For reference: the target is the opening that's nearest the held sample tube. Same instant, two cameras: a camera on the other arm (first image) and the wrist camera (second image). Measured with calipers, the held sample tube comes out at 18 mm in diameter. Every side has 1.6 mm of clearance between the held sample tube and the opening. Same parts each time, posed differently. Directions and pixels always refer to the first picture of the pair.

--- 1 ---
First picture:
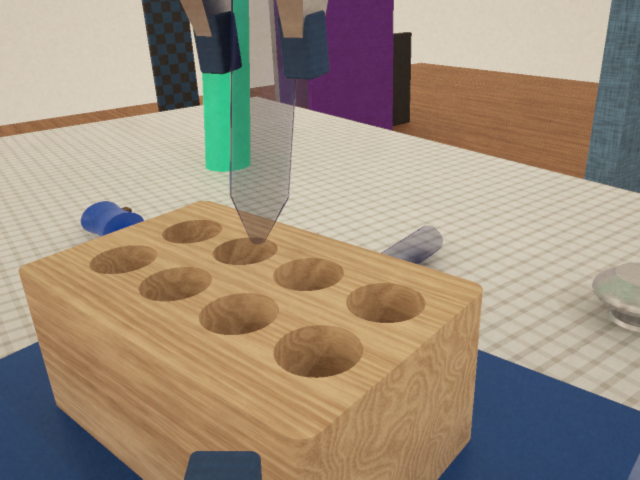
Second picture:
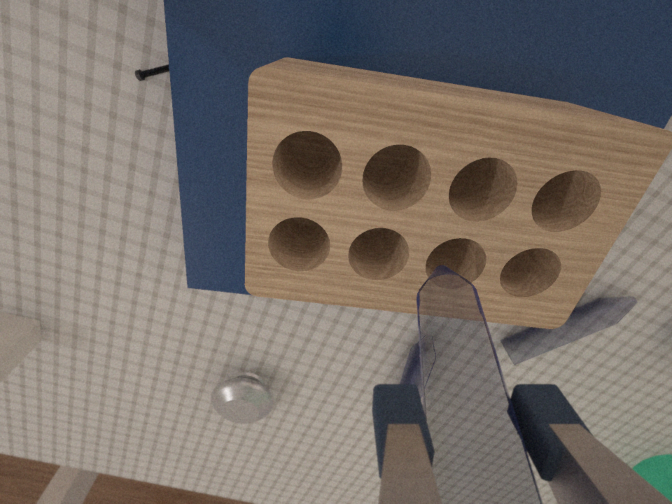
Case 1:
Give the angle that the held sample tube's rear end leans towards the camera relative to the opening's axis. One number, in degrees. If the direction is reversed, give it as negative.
6
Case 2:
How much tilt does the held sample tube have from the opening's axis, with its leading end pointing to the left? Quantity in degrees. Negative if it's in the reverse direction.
6
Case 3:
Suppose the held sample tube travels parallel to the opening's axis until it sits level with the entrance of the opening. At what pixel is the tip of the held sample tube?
[259, 255]

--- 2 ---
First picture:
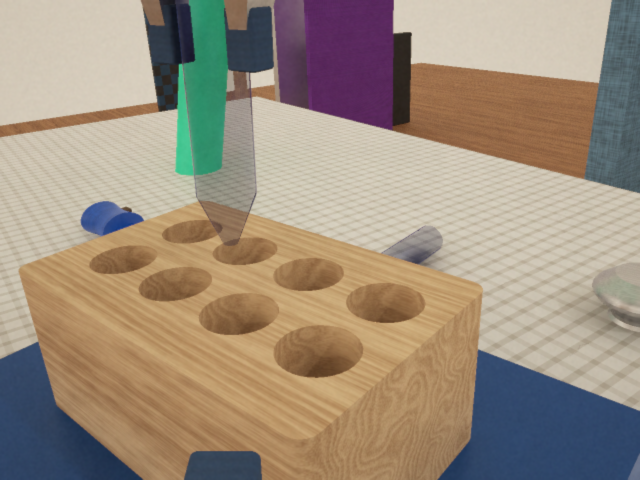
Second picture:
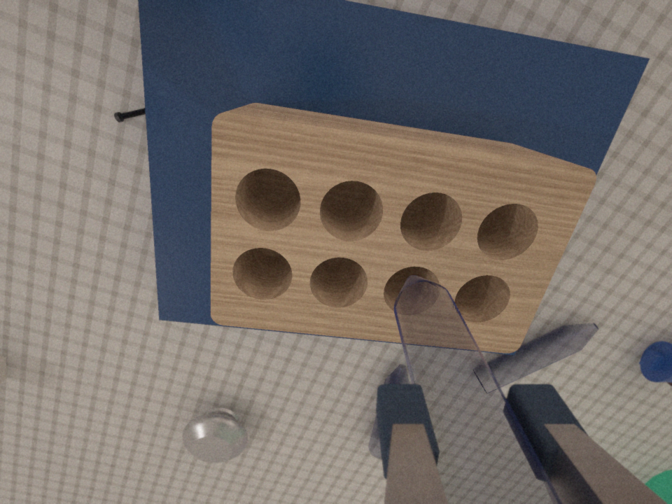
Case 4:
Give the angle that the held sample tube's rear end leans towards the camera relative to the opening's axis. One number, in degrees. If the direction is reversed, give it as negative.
1
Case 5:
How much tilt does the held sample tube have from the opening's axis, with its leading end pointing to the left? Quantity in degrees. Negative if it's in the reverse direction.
2
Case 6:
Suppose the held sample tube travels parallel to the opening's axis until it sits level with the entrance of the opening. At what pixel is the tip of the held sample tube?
[232, 262]

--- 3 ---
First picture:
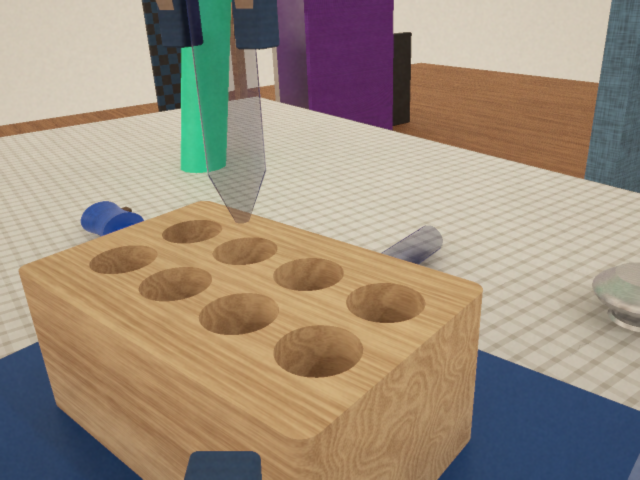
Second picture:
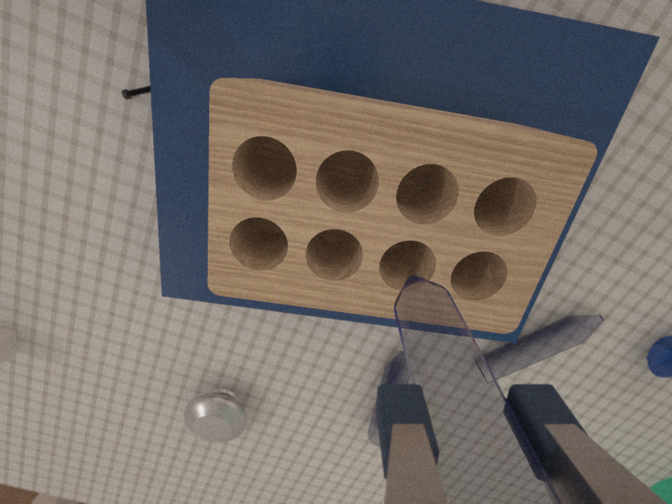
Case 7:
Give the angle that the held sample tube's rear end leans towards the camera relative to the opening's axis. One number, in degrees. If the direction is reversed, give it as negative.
0
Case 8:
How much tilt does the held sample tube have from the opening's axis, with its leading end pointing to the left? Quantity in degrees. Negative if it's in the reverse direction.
0
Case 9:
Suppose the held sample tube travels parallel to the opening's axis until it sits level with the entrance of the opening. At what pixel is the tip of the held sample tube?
[245, 250]
